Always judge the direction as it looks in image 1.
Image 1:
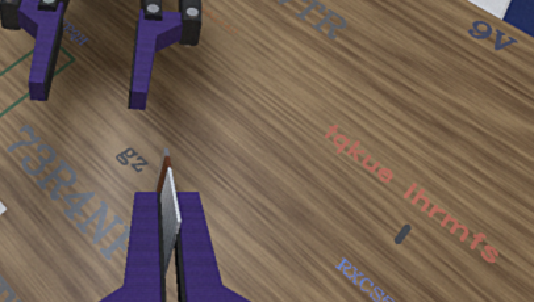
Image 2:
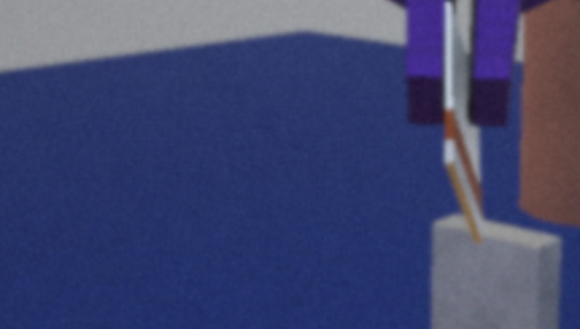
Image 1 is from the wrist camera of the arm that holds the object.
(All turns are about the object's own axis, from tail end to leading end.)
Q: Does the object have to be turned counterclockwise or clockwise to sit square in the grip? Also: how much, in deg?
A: Counterclockwise, 13°

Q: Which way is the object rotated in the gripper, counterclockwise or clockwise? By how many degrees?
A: Clockwise, 13°
